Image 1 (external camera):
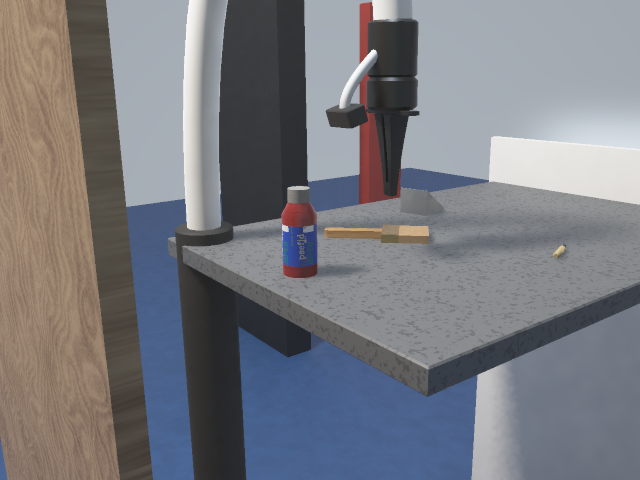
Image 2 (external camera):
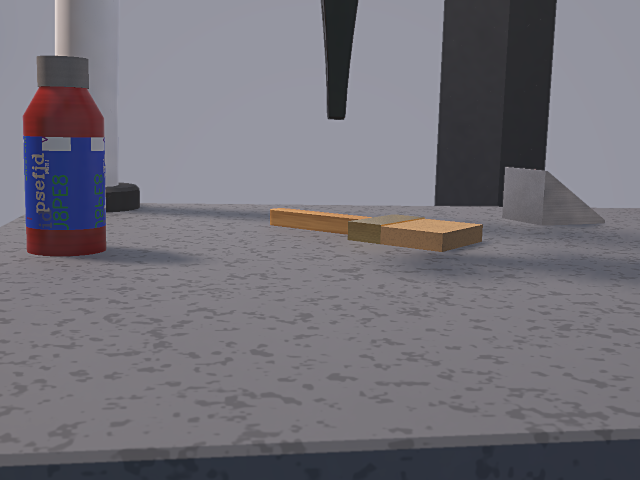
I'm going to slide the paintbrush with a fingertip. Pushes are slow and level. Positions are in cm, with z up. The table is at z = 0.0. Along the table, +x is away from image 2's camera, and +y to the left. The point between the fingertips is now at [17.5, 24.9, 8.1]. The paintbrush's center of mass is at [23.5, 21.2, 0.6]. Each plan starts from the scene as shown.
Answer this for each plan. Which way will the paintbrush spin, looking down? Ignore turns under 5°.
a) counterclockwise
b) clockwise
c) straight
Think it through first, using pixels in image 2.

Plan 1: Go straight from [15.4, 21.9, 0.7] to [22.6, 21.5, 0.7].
Center of mass: [382, 228]
Path: [382, 243] to [379, 228]
Looking along the push, its line passes 0.2 cm left of the center of mass.
That leaves almost no lever to turn it.
Answer: c

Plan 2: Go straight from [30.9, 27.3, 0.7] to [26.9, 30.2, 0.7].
Center of mass: [382, 228]
Path: [299, 212] to [259, 217]
Looking along the push, its line passes 9.3 cm right of the center of mass.
Pushing on the right turns it counterclockwise.
Answer: a

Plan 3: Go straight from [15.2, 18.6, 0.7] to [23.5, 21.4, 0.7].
Center of mass: [382, 228]
Path: [438, 246] to [380, 227]
Looking along the push, its line passes 0.2 cm left of the center of mass.
The fingertip meets that side 54° from head-on, so it slides along it, and the force ends up right of the center of mass.
That turns it counterclockwise.
Answer: a

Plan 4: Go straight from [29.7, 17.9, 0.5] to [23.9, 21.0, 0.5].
Center of mass: [382, 228]
Path: [418, 220] to [385, 229]
The line of the push goes through the center of mass.
That leaves almost no lever to turn it.
Answer: c

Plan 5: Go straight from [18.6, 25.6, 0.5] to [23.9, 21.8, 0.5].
Center of mass: [382, 228]
Path: [321, 238] to [374, 229]
Looking along the push, its line passes 0.7 cm left of the center of mass.
Pushing on the left turns it clockwise.
Answer: b

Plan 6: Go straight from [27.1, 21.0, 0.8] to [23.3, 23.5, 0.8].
Center of mass: [382, 228]
Path: [382, 219] to [351, 224]
Looking along the push, its line passes 1.8 cm right of the center of mass.
Pushing on the right turns it counterclockwise.
Answer: a
